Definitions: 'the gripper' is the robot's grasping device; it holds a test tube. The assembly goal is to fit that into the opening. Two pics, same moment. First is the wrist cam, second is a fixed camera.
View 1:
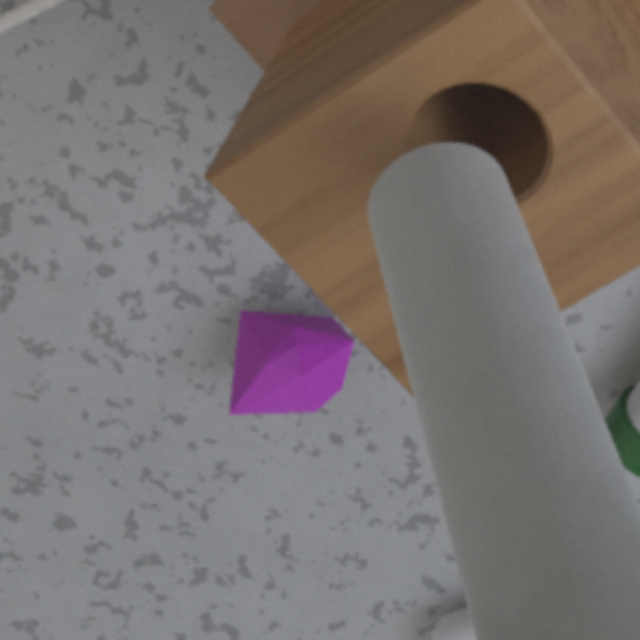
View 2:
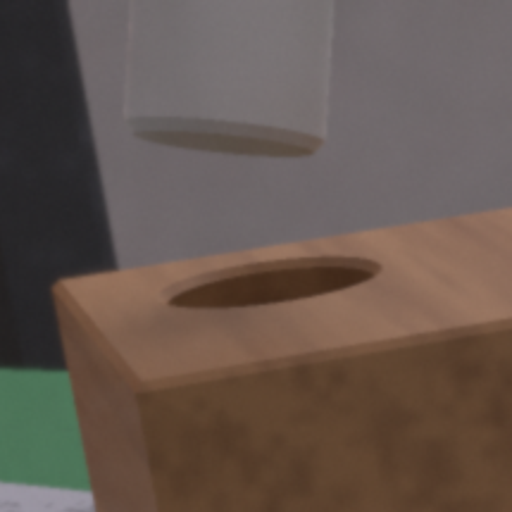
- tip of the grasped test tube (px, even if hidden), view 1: (437, 196)
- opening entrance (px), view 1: (477, 148)
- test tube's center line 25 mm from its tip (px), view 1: (483, 338)
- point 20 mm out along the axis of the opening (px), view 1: (453, 237)
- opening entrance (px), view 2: (270, 281)
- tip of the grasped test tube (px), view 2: (224, 144)
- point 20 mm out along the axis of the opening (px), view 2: (228, 41)
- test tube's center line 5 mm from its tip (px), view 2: (227, 82)
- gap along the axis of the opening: 0.012 m
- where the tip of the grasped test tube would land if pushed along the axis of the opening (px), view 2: (249, 290)
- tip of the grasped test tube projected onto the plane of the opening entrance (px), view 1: (452, 144)

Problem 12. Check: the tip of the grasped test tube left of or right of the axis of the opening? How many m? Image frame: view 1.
0.003 m left

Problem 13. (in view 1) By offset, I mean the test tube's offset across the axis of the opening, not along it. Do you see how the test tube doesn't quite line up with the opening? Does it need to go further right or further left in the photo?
It needs to go further right.

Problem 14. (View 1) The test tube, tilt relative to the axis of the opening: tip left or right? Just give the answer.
left

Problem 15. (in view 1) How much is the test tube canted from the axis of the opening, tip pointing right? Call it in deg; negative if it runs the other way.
-20

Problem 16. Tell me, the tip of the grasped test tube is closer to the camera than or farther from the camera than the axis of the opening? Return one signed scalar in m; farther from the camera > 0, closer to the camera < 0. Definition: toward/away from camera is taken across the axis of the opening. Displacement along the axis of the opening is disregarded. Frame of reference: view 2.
-0.002
